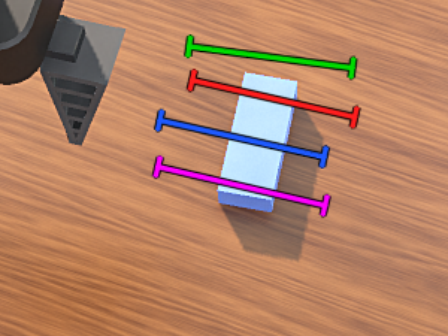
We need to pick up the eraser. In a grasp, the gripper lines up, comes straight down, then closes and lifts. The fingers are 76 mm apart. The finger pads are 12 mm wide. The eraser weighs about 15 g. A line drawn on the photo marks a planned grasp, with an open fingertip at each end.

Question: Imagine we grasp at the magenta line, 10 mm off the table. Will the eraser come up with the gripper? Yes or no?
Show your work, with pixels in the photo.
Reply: Open fingertips: (157, 166) and (325, 205)
Way in: clear.
The fingers overlap it by 3 mm from their tips.
Width at the pads: 23 mm
Once gripped, the pads press on it head-on.
Weight: about 15 g
Center of mass: (258, 141), 25 mm horizontally from the middle of where it's gripped
The pads can hold that.
Answer: Yes
